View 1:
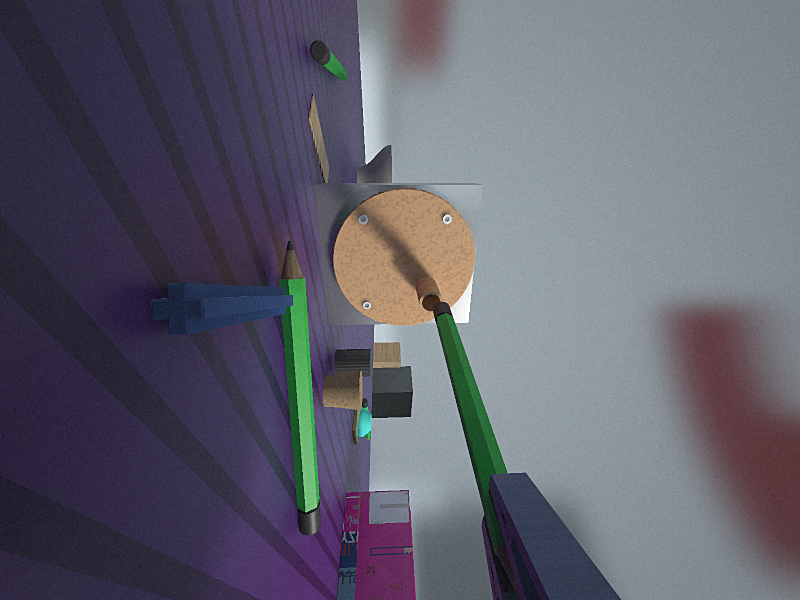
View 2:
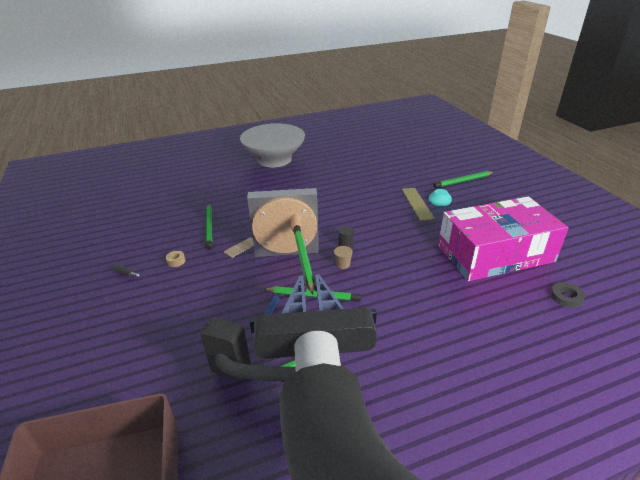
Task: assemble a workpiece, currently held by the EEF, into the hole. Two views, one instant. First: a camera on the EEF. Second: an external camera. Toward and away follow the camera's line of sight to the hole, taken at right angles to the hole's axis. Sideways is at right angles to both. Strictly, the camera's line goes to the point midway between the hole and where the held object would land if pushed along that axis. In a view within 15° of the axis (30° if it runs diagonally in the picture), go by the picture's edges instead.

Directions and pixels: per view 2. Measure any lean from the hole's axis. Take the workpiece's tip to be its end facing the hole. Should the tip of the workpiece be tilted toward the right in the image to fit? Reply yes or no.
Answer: yes
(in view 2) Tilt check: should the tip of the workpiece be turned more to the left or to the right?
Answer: right
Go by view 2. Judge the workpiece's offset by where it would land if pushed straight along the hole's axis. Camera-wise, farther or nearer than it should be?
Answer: Nearer
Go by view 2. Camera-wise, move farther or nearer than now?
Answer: Farther
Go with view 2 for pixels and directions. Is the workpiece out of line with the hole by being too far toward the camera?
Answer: Yes
